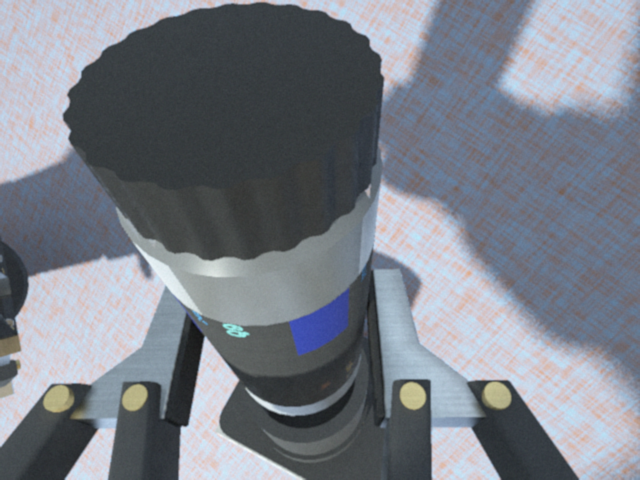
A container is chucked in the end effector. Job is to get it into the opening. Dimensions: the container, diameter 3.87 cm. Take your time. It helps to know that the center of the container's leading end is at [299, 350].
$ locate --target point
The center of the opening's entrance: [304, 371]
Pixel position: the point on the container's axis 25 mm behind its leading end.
[290, 318]
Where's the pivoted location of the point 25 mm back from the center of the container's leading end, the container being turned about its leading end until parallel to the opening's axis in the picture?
[290, 318]
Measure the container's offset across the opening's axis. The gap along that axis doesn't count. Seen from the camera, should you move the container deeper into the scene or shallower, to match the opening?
Deeper
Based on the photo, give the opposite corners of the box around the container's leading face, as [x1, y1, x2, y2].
[245, 301, 354, 409]
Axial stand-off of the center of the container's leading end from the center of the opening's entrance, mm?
44.9 mm
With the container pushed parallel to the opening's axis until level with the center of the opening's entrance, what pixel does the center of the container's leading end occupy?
[309, 388]
